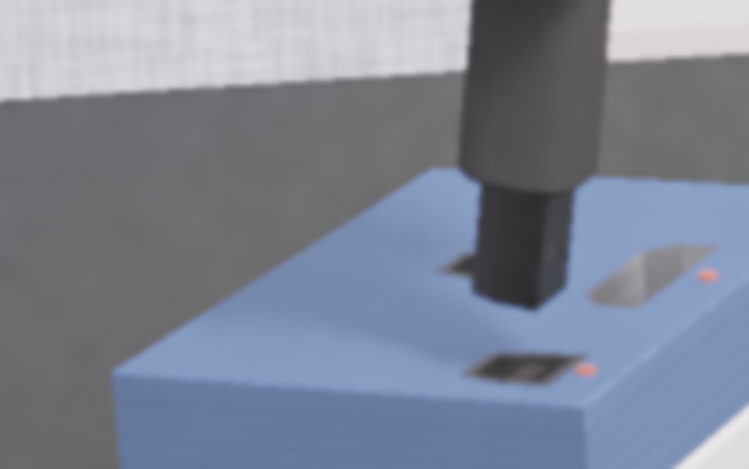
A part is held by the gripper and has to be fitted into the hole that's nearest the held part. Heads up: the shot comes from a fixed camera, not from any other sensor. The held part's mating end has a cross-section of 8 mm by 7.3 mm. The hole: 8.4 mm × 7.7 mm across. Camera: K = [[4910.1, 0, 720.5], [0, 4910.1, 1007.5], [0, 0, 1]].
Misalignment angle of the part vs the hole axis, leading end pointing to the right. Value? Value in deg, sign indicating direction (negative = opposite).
-8

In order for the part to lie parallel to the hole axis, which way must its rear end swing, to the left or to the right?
left

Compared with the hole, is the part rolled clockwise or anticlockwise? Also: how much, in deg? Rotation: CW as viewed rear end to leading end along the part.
2° anticlockwise

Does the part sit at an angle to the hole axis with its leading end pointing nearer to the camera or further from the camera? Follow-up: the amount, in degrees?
4° further

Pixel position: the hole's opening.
[521, 367]

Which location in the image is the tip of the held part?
[516, 294]

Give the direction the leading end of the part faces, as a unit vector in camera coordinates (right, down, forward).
[-0.10, 0.88, 0.46]

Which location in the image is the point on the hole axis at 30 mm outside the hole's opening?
[501, 60]

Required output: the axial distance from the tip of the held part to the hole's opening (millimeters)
7.7

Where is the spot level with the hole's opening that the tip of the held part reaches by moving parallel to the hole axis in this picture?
[521, 372]

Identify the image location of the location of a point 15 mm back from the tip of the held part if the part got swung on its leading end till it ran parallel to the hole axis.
[506, 140]
